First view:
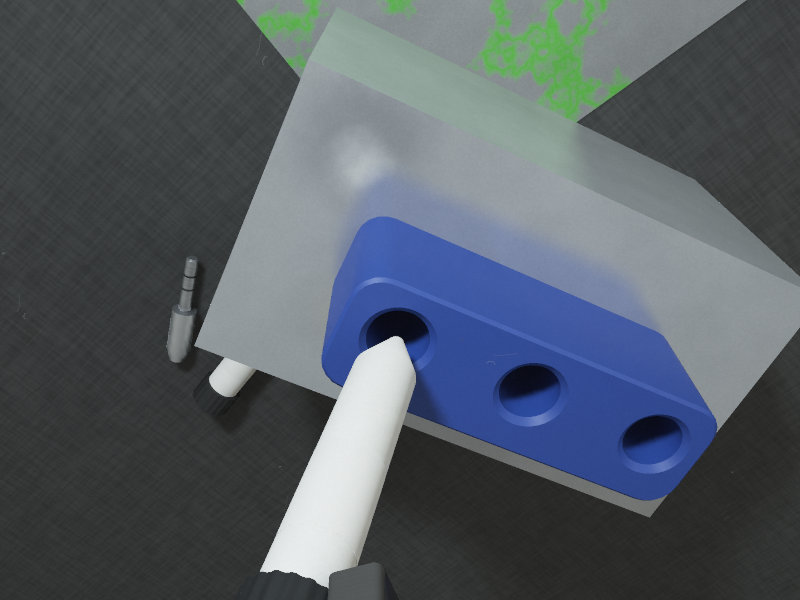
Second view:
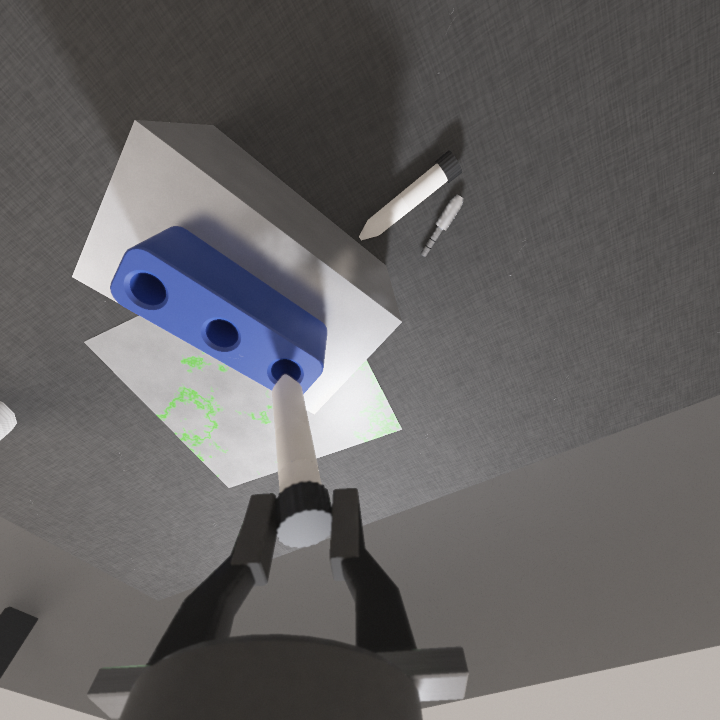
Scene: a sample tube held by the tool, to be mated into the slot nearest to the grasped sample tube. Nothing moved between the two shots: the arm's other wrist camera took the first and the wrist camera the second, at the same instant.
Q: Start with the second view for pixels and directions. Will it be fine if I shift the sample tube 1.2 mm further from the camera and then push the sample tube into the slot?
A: Not yet. That move goes the wrong way. Swing the sample tube's tail end 12° to the left and 5° further from the camera, pivoting on its tip. Shift the sample tube 1.2 mm nearer to the camera. Then slide it straight in.
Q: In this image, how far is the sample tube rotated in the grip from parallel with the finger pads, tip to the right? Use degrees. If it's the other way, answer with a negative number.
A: -13
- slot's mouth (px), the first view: (397, 342)
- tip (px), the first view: (396, 342)
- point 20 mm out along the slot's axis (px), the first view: (398, 381)
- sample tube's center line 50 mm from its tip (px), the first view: (348, 466)
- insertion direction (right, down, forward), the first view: [-0.01, -0.45, 0.89]
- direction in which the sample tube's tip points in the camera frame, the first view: [0.21, -0.50, 0.84]
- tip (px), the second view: (285, 377)
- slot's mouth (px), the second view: (285, 373)
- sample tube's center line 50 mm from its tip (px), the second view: (293, 433)
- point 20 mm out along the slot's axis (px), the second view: (280, 394)
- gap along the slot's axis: 2.2 mm
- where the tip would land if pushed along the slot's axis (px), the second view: (285, 375)
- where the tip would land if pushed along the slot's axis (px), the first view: (396, 338)
